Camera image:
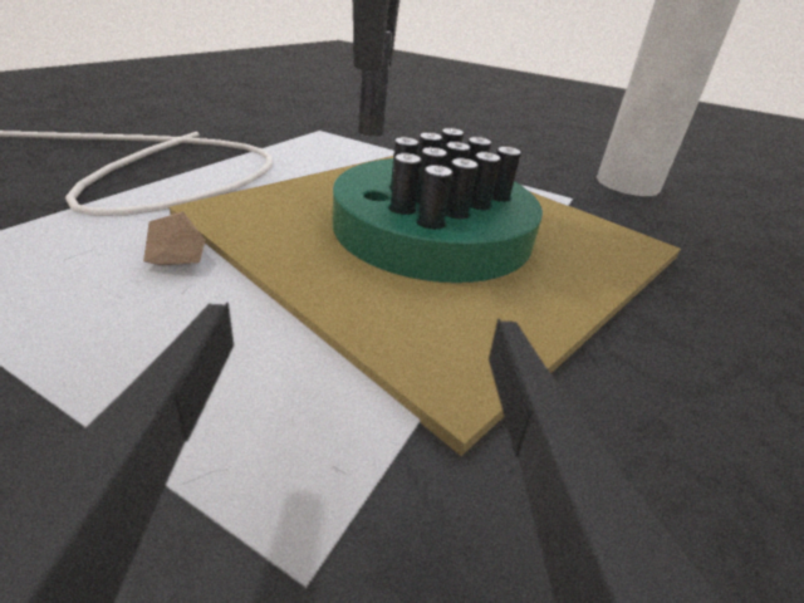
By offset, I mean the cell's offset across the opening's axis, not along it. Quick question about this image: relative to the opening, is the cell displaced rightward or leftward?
It's displaced leftward.
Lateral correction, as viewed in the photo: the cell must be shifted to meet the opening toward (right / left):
Right
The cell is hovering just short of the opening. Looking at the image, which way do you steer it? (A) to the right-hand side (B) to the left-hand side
A
